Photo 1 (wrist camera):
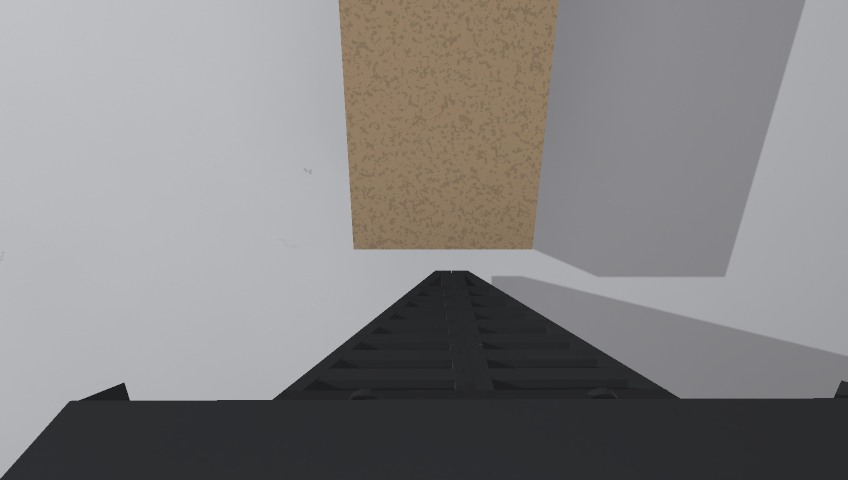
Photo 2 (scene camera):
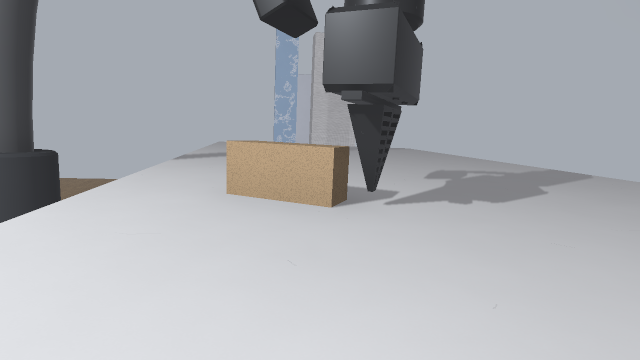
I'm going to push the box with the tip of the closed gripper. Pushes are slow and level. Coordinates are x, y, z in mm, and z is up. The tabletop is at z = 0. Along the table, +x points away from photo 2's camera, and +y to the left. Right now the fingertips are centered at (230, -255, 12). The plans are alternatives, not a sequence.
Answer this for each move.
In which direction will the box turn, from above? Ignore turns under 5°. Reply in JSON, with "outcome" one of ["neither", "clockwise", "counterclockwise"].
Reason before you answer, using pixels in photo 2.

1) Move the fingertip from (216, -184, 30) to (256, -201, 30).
Center of mass: (287, 170)
Path: (280, 166) to (306, 162)
Looking along the push, its line passes 14 mm right of the center of mass.
Pushing on the right turns it counterclockwise.
Answer: {"outcome": "counterclockwise"}

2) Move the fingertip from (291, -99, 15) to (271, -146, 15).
Center of mass: (287, 170)
Path: (199, 170) to (245, 175)
The line of the push goes through the center of mass.
That leaves almost no lever to turn it.
Answer: {"outcome": "neither"}
